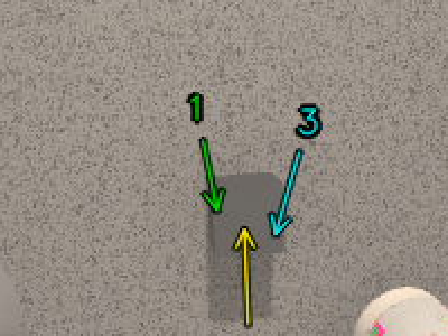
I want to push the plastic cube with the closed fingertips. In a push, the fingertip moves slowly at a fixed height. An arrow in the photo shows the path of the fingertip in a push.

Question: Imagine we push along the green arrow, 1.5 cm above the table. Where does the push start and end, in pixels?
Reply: From [202, 140] to [216, 209]

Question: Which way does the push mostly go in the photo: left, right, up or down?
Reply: down

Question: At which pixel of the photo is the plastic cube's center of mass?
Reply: [244, 213]

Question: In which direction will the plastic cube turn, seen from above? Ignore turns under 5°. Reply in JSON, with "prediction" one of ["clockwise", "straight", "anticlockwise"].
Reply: {"prediction": "anticlockwise"}
